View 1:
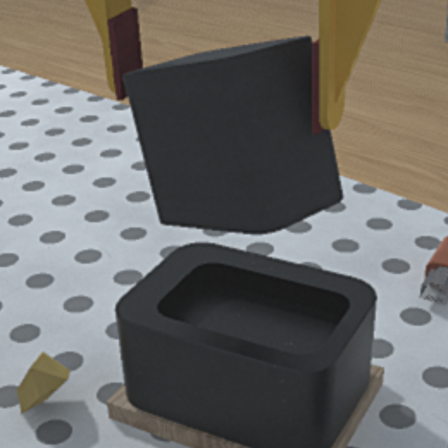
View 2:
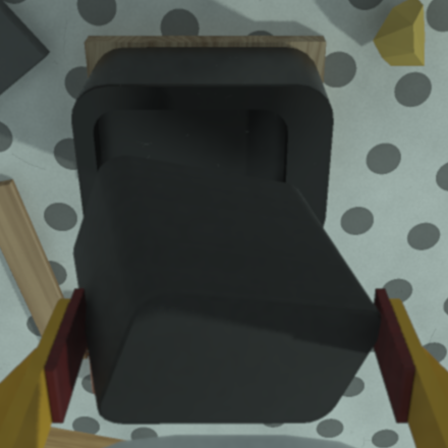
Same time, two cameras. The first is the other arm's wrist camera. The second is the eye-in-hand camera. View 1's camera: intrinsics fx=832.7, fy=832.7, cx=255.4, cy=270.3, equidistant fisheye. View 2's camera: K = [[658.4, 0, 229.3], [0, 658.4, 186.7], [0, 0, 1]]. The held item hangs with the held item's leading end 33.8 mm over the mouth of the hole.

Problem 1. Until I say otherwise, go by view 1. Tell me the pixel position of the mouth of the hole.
[253, 304]

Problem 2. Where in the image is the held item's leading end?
[248, 211]

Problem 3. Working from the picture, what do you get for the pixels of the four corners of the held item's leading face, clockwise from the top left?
[154, 224], [233, 191], [350, 197], [268, 236]

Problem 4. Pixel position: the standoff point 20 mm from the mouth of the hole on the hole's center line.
[253, 251]

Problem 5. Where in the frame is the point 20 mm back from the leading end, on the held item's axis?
[234, 147]

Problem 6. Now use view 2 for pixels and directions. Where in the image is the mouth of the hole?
[191, 166]

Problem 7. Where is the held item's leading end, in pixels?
[190, 224]

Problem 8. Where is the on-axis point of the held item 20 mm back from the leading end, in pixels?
[210, 275]

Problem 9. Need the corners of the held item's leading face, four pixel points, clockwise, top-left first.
[105, 151], [305, 187], [257, 283], [69, 264]

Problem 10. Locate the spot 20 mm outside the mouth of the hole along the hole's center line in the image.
[188, 199]

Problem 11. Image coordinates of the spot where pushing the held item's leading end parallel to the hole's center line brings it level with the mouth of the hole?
[195, 165]

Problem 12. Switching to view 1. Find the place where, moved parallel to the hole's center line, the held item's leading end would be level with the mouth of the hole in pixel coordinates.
[250, 304]

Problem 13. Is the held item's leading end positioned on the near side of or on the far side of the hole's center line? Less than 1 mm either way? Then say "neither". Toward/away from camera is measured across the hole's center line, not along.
neither

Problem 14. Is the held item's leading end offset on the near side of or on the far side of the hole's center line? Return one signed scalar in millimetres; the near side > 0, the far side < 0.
-0.3

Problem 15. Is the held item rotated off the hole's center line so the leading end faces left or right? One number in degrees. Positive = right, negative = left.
12

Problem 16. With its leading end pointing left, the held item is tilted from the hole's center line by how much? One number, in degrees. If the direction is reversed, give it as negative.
-12

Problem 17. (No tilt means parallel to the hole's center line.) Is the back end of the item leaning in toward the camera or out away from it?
away

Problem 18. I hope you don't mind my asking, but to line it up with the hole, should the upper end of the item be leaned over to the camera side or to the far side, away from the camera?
Camera side

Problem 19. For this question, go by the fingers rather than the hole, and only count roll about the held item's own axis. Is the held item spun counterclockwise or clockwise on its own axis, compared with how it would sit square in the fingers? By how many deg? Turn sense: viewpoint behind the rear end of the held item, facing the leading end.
clockwise, 22°

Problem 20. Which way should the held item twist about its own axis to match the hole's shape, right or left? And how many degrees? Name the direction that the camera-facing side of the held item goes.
right, 21°

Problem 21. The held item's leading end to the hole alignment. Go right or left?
right
